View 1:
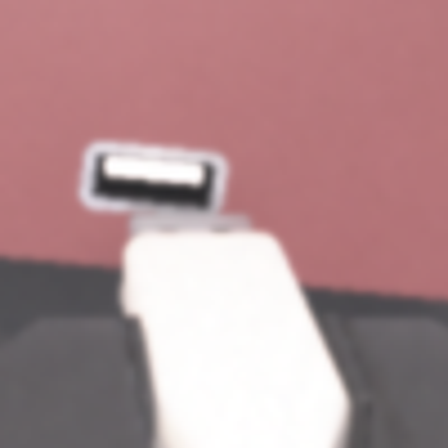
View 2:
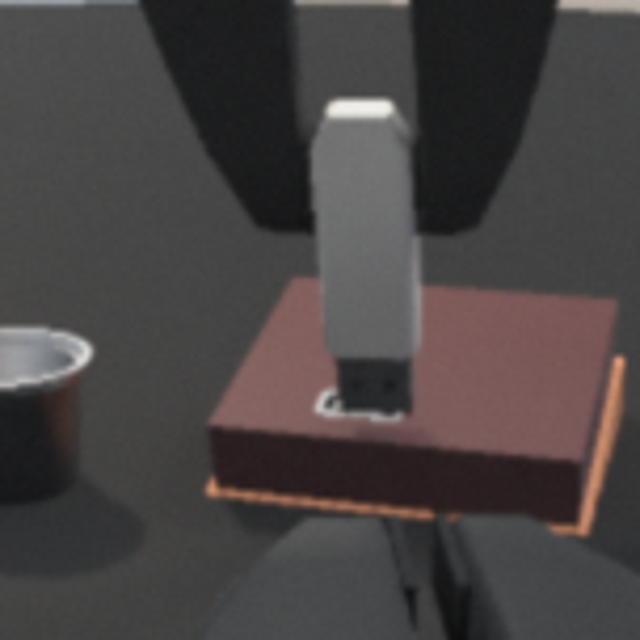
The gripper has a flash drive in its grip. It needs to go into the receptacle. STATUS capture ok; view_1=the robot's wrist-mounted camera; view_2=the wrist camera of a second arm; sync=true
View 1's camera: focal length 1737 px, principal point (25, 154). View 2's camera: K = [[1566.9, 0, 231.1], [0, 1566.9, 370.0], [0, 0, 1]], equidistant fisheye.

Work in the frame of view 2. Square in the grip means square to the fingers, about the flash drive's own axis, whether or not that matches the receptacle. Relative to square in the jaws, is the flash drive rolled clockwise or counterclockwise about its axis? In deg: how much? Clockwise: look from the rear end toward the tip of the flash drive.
0°
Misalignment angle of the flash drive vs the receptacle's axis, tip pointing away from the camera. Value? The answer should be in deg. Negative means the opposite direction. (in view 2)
0
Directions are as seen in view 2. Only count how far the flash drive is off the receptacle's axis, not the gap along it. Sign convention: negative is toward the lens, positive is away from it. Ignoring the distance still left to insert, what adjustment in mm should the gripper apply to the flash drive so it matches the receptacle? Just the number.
5.4
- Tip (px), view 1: (187, 234)
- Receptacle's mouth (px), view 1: (153, 180)
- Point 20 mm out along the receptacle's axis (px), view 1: (171, 251)
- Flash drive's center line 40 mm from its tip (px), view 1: (241, 405)
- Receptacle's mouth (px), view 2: (361, 405)
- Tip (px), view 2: (377, 407)
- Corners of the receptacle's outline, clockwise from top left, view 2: (328, 393), (402, 399), (395, 417), (320, 410)
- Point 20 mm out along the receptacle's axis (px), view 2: (354, 300)
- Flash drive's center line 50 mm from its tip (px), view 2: (360, 122)
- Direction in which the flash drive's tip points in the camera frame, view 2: [0.09, 0.85, 0.52]
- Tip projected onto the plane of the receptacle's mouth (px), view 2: (378, 422)
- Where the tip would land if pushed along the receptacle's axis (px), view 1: (185, 224)
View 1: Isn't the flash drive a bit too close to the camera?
No
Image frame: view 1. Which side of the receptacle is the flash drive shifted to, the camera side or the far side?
The far side, 5.6 mm.
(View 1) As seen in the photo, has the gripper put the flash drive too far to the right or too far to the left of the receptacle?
It has put it too far to the right.
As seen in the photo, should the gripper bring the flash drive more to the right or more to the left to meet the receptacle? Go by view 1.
It should bring it more to the left.
